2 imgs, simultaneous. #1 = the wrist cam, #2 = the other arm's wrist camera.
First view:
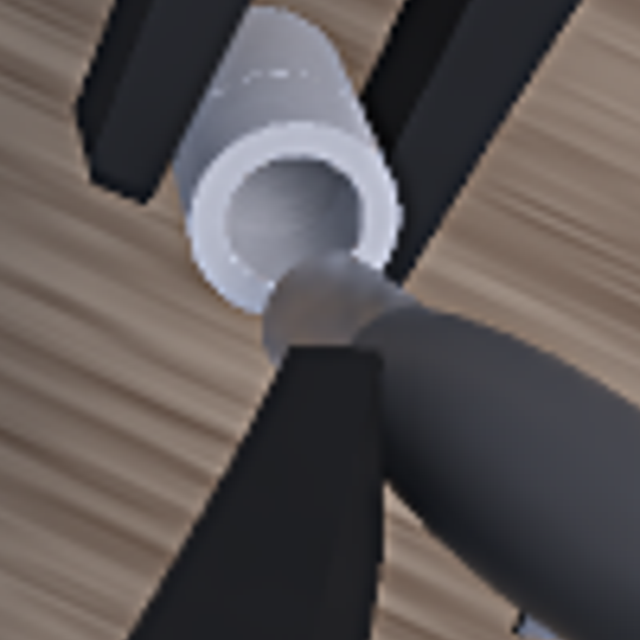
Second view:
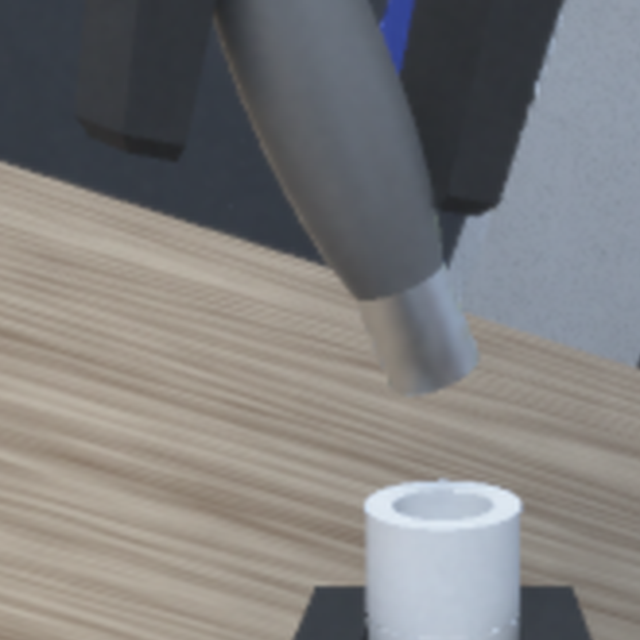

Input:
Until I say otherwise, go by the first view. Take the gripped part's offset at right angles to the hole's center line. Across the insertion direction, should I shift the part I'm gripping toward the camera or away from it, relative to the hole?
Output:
I should shift it toward the camera.

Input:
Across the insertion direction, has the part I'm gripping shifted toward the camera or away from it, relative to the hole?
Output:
It has shifted away from the camera.

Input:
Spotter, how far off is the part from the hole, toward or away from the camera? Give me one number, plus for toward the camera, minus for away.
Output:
-1.3 mm

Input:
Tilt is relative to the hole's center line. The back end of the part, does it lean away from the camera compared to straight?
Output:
Yes

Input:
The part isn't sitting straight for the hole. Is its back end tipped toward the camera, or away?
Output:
Away

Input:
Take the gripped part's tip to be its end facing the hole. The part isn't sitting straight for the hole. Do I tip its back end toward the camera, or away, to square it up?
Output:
Toward

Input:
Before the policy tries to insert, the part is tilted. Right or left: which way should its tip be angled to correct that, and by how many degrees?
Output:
Right, 20.4 degrees

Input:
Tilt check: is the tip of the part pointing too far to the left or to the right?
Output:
left
